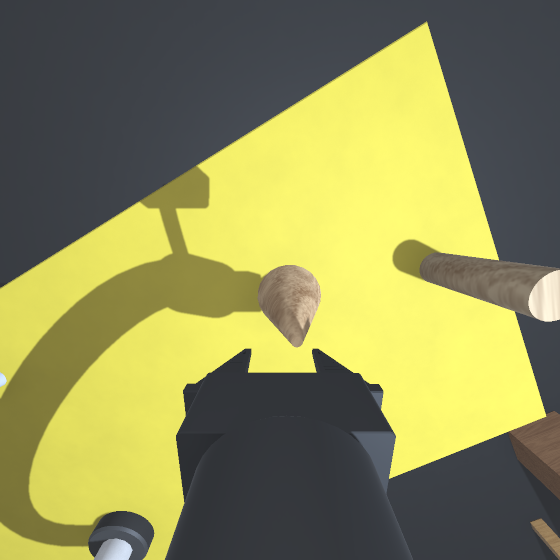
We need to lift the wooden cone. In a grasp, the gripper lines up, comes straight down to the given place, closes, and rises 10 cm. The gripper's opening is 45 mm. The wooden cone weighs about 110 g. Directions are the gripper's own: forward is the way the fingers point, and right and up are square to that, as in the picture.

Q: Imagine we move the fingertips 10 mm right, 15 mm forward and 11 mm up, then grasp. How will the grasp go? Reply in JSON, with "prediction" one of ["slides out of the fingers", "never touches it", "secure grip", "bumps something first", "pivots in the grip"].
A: {"prediction": "secure grip"}

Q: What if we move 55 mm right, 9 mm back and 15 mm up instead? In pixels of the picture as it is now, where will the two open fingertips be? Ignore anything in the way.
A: [330, 339] and [395, 339]

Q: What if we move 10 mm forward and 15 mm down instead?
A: [253, 361] and [309, 361]
